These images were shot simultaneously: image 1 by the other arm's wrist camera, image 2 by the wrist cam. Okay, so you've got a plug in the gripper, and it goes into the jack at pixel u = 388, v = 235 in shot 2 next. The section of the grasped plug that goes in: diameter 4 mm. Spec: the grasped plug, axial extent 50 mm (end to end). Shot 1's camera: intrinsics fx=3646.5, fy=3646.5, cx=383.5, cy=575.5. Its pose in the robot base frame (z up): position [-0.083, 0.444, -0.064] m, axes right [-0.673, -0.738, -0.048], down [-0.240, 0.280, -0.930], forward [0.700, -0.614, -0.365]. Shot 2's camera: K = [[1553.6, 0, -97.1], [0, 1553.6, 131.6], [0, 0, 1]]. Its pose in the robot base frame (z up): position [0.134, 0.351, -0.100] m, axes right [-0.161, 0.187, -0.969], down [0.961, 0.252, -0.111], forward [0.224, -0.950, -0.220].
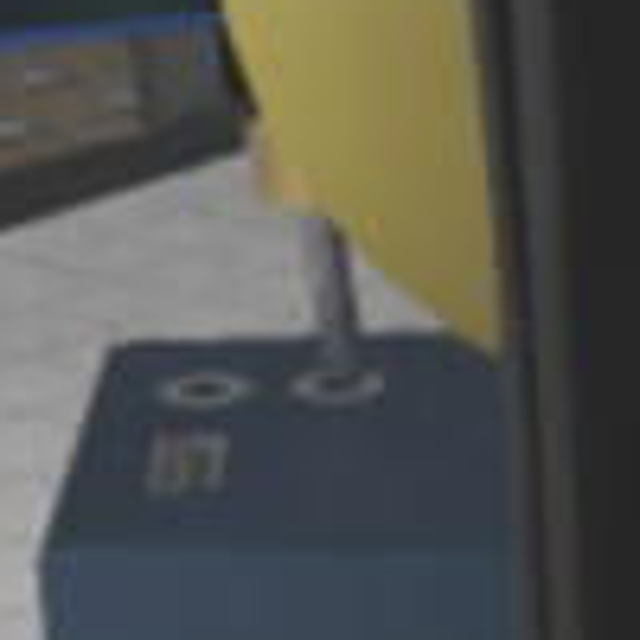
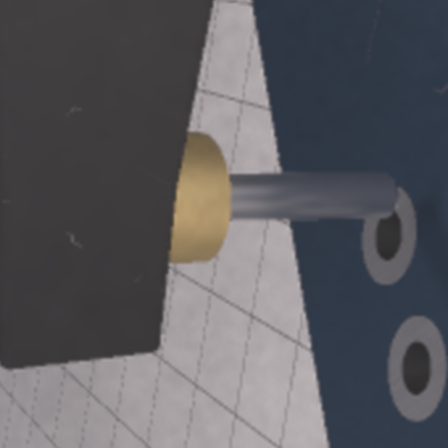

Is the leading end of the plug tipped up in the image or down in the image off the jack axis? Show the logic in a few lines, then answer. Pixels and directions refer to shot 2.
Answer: Leading end at [389, 195]
10 mm back along its center line: [286, 196]
If it were straight, that would be at [284, 183]
The difference has a component of 12.8 px down in the image
At about 11.68 px/mm, that's 12.8 / 11.68 = 1.1 mm
Its back end leans asin(1.1 / 10) = 6° that way, so its leading end points up in the image
So: Up
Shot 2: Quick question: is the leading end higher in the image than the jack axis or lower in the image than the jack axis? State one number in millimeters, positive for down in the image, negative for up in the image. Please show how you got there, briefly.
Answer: Leading end at [389, 195], jack at [388, 235]
Gap along the axis ≈ 2.1 mm
Pushed straight in, it lands at [412, 197]
Its miss has a component of 39.7 px up in the image
Scale that way ≈ 11.31 px/mm
Offset = 39.7 / 11.31 = 3.5 mm
So: -3.5
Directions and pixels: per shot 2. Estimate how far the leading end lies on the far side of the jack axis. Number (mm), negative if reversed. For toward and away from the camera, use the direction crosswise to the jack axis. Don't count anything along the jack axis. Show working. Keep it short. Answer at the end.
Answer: Shot 2: leading end at [389, 195], jack at [388, 235]
Shot 1: leading end at [349, 378], jack at [338, 385]
Let g be the gap along the axis, d the offset away from shot 2's camera, and s the offset downward in shot 2
s ≈ -3.5 mm
In shot 2 it looks 0.2 mm out along the axis: 0.86 g + 0.5 d + 0.01 s = 0.2
In shot 1 it looks 1.1 mm across the axis (right is positive): 0.57 d - 0.82 s = 1.1
Solving: g = 2.1 mm, d = -3.1 mm
So: -3.1
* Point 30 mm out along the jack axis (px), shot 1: [321, 76]
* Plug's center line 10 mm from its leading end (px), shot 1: [331, 276]
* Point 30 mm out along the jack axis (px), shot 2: [71, 201]
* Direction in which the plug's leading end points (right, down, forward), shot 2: [0.97, 0.00, 0.26]
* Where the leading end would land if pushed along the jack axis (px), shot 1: [350, 400]
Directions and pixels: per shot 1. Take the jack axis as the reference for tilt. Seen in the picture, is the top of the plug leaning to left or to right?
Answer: left
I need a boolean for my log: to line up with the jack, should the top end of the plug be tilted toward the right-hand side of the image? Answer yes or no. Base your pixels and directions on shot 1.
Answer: yes
